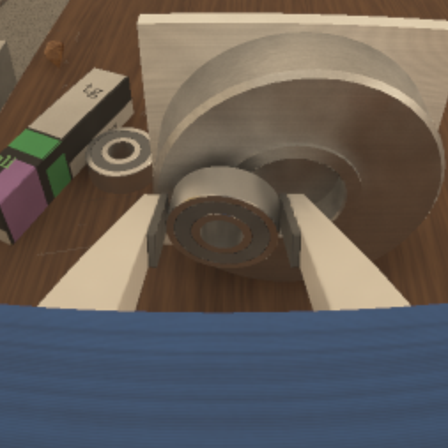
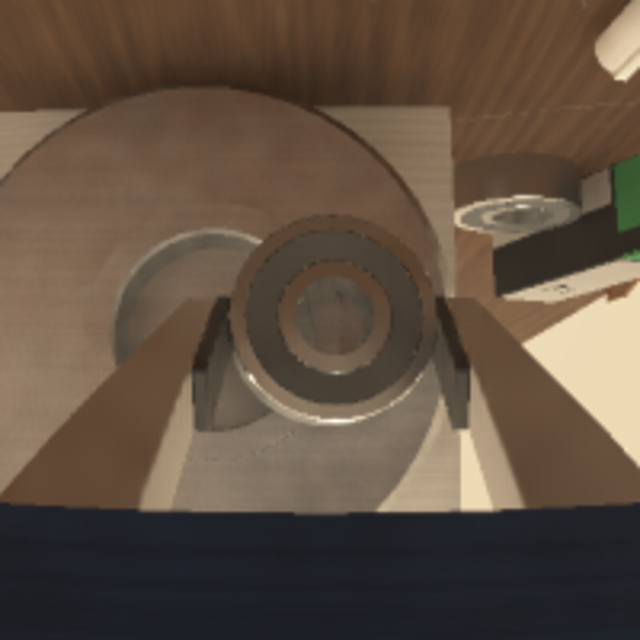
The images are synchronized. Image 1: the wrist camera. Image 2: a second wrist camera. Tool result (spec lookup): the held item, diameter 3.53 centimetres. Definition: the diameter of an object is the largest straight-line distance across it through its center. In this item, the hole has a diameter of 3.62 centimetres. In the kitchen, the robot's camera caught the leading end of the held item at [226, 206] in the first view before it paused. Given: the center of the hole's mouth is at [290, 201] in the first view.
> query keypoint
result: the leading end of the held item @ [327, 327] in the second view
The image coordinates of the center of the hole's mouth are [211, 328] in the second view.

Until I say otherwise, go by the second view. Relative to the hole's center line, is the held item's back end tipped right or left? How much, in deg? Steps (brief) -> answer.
Leading end at [327, 327]
10 mm back along its center line: [333, 318]
If it were straight, that would be at [326, 318]
The difference has a component of 7.1 px right
At about 5.93 px/mm, that's 7.1 / 5.93 = 1.2 mm
Its back end leans asin(1.2 / 10) = 7° that way, so its leading end points left
Answer: right, 7°

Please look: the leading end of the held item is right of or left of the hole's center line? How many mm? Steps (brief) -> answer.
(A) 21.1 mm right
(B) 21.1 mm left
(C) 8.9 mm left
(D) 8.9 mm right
Leading end at [327, 327], hole at [211, 328]
Gap along the axis ≈ 2.3 mm
Pushed straight in, it lands at [327, 329]
Its miss has a component of 116.1 px right
Scale that way ≈ 5.51 px/mm
Offset = 116.1 / 5.51 = 21.1 mm
Answer: A

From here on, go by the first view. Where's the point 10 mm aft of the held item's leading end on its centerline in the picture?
[222, 229]

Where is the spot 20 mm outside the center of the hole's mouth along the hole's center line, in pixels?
[296, 248]

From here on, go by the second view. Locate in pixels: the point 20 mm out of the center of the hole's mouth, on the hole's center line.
[196, 309]

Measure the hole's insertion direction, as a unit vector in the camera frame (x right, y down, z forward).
[-0.01, 0.26, 0.97]

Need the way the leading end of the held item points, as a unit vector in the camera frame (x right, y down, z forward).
[-0.13, 0.27, 0.96]

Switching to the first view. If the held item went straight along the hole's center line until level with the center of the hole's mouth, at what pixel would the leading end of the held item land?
[226, 201]

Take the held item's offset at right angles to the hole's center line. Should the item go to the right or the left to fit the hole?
It should go to the right.
